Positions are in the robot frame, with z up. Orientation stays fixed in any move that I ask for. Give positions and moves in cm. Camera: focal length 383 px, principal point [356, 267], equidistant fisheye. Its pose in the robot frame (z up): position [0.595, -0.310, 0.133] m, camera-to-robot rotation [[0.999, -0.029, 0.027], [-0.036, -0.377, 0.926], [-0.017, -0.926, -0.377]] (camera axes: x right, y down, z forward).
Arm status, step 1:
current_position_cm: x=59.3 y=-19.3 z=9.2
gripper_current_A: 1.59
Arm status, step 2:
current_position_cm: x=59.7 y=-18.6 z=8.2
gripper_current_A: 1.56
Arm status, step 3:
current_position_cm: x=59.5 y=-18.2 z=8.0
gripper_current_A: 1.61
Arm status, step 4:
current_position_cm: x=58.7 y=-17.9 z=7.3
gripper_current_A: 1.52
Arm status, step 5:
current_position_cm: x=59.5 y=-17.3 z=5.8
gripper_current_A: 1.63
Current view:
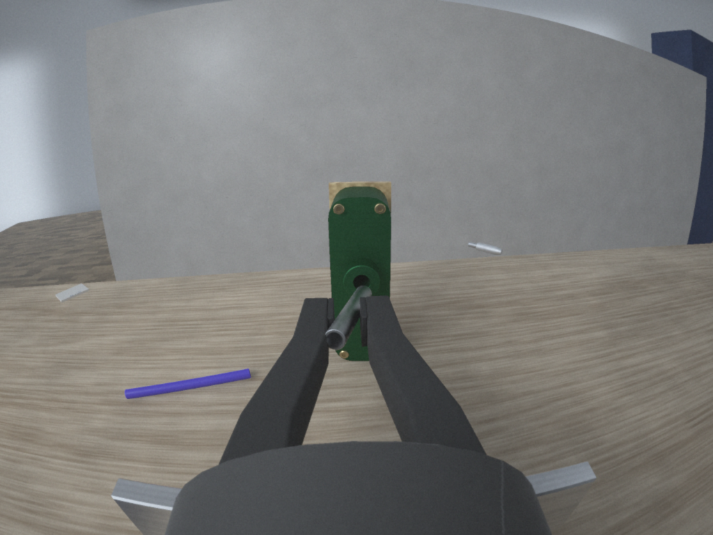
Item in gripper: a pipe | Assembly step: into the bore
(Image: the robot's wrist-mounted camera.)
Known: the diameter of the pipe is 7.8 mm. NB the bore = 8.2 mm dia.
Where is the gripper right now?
x=59.5 y=-17.3 z=5.8
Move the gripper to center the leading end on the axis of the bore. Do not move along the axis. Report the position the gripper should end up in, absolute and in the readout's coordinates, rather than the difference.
x=59.4 y=-17.3 z=6.1
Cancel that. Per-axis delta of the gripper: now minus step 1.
x=0.2 y=2.0 z=-3.4
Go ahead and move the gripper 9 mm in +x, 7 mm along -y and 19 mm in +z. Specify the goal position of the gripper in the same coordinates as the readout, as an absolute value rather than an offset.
x=60.4 y=-18.0 z=7.7
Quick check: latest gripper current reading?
1.63 A
